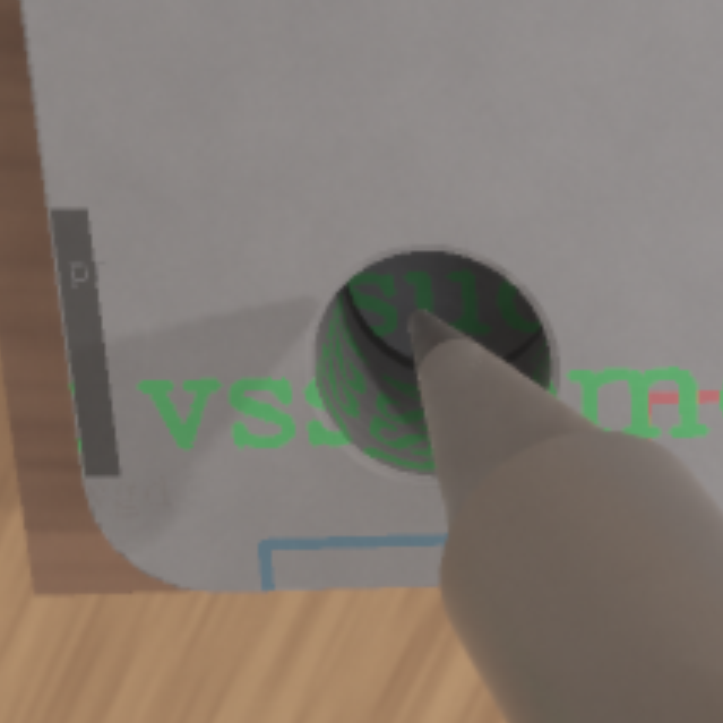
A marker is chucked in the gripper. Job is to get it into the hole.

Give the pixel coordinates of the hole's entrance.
(431, 368)
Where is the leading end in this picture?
(420, 321)
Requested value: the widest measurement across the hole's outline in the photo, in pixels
240 px
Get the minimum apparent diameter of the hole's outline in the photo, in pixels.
223 px
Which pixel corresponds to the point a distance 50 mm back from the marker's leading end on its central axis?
(637, 647)
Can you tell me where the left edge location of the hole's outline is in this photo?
(314, 341)
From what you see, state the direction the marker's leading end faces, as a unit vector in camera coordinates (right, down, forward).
[-0.39, -0.51, 0.77]
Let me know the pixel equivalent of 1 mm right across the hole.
12.5
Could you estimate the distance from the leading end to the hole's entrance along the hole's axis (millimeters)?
10.5 mm
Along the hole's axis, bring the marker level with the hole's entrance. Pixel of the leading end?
(429, 281)
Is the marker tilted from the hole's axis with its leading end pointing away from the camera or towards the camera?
towards
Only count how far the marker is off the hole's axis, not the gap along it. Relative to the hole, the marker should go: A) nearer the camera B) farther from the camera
B
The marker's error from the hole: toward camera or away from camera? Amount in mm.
Toward camera, 7.1 mm.
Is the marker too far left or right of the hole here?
left
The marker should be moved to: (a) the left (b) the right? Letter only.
b
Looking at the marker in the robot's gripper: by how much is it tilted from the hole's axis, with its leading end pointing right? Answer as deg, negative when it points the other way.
-20
